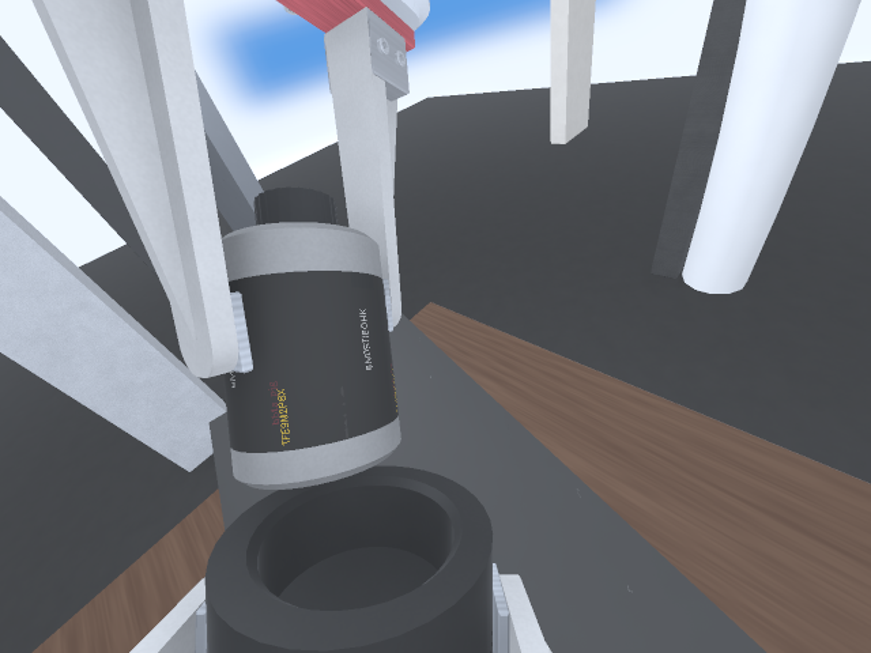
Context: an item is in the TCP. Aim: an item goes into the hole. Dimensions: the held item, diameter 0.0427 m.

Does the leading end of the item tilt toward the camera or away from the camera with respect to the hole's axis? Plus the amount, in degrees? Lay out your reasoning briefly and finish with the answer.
If it were straight, the item would be seen about 68° from end-on
It's seen about 74° from end-on
Its back end leans 74 - 68 = 6° away from the camera, so its leading end points toward the camera
Answer: Toward, 6°
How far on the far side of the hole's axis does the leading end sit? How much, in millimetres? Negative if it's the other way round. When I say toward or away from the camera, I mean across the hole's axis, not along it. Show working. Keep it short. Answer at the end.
Leading end at (323, 457), hole at (361, 523)
Gap along the axis ≈ 10.5 mm
Pushed straight in, it lands at (324, 495)
Its miss has a component of 33.8 px away from the camera
Scale that way ≈ 2.14 px/mm
Offset = 33.8 / 2.14 = 15.8 mm
Answer: 15.8
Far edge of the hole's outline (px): (356, 480)
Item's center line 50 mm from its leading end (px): (304, 276)
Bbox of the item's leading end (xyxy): [243, 436, 394, 489]
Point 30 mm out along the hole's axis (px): (359, 398)
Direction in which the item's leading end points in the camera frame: [0.12, 0.99, -0.03]
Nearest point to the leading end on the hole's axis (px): (360, 480)
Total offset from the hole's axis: 18.1 mm
